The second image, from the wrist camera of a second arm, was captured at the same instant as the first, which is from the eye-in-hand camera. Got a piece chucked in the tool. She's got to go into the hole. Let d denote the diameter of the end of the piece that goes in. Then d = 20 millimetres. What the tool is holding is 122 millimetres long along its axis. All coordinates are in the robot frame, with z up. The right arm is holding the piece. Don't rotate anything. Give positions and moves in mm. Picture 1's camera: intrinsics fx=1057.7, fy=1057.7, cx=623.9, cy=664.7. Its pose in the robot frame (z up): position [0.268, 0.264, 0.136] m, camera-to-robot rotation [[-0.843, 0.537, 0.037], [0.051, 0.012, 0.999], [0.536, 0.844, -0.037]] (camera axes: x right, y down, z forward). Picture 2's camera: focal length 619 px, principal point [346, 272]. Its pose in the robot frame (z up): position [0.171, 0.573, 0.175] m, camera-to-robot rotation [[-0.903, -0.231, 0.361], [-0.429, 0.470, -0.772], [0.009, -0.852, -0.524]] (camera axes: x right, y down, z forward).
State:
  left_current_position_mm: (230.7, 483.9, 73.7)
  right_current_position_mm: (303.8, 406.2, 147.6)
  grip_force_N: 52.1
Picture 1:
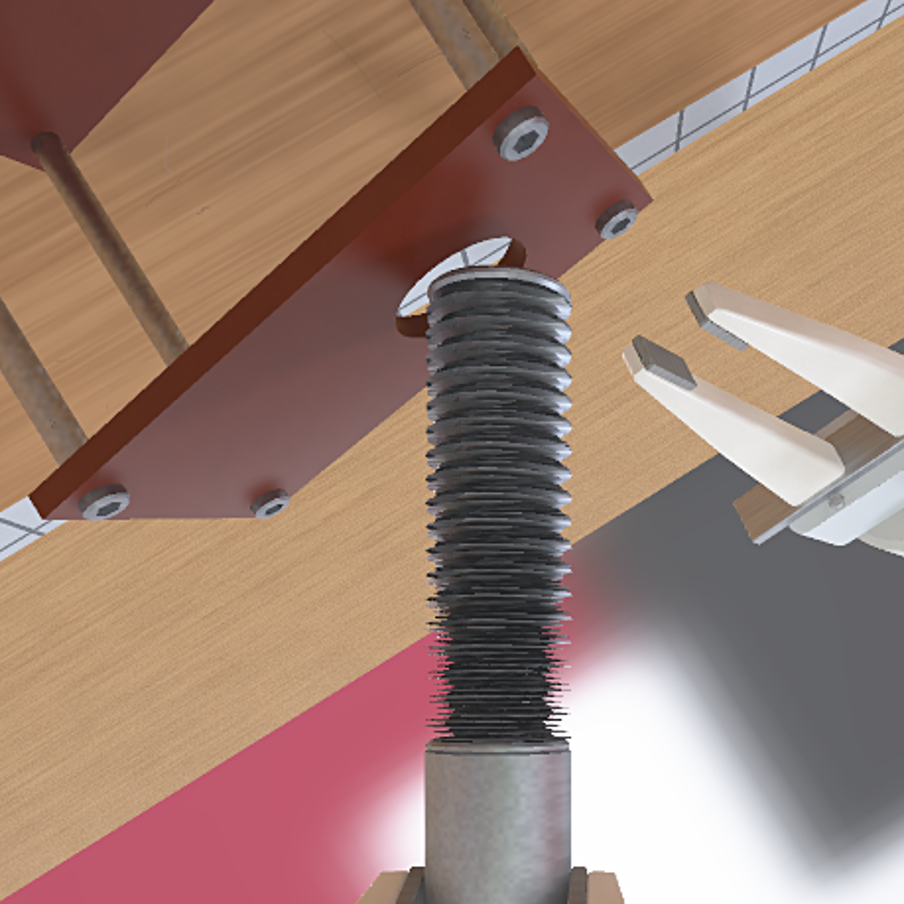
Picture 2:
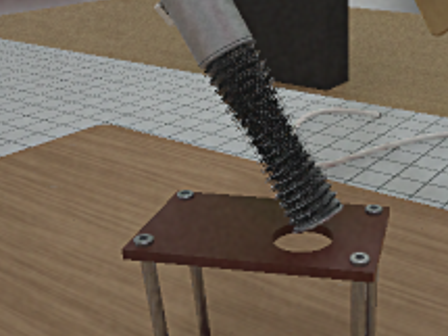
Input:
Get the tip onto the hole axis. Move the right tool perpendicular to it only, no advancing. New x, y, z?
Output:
(307.9, 410.8, 147.6)
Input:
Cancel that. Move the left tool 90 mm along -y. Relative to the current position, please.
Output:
(0.0, -90.0, 0.0)
